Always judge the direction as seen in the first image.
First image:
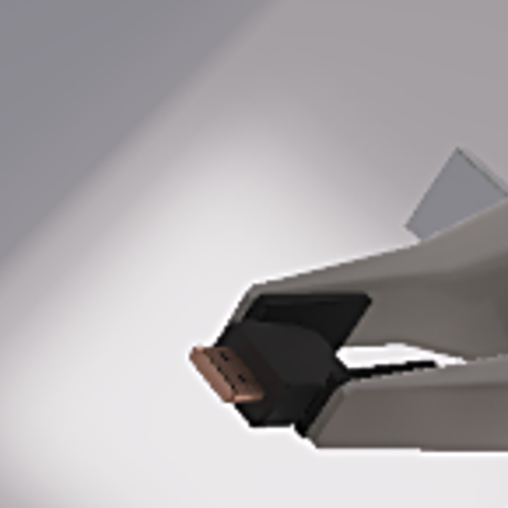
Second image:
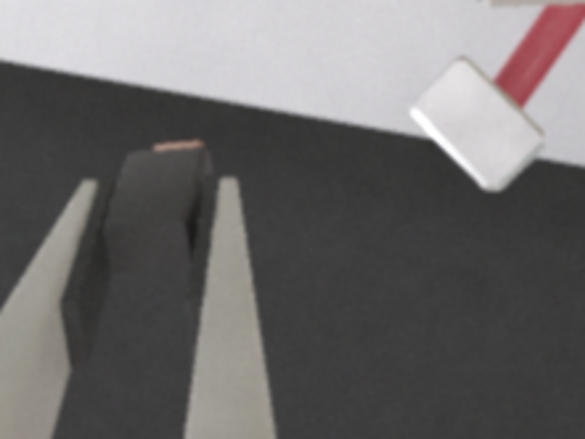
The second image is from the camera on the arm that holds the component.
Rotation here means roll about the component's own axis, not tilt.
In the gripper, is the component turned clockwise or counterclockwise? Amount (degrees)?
clockwise, 5 degrees
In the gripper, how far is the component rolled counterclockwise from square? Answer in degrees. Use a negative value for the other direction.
-5
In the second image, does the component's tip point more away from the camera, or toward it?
away
